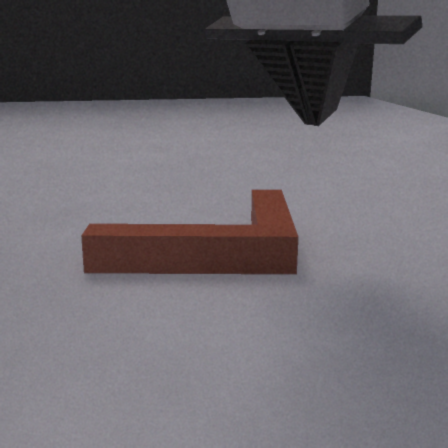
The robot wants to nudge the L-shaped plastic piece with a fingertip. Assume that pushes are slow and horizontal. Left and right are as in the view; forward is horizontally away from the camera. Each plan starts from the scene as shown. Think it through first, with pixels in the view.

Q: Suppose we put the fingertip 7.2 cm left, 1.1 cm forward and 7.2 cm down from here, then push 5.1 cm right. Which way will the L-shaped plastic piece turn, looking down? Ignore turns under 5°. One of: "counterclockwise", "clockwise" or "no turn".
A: Center of mass: [225, 237]
Path: [191, 233] to [275, 234]
Looking along the push, its line passes 1.8 cm left of the center of mass.
Pushing on the left turns it clockwise.
Answer: clockwise

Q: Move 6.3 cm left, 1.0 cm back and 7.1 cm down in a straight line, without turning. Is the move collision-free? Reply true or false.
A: Path of the gripper's tip: [320, 116] to [205, 244]
Height above the table: 7.8 cm to 0.7 cm
After 7.2 cm, a finger hits the L-shaped plastic piece at [229, 224].
Answer: false
